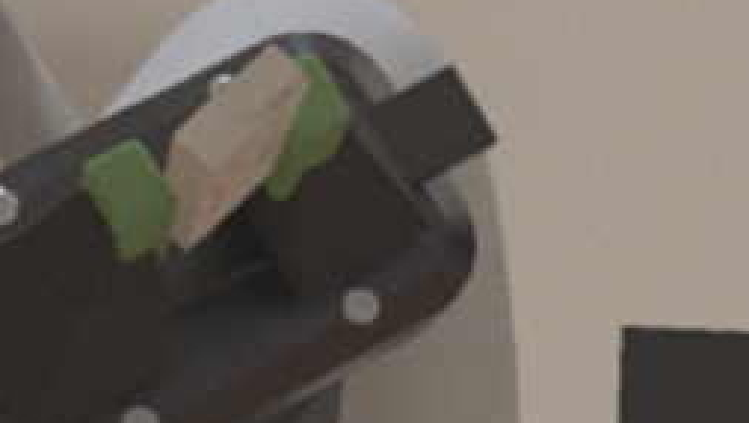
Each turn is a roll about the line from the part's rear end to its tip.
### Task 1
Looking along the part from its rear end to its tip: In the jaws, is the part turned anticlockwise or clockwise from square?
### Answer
Clockwise
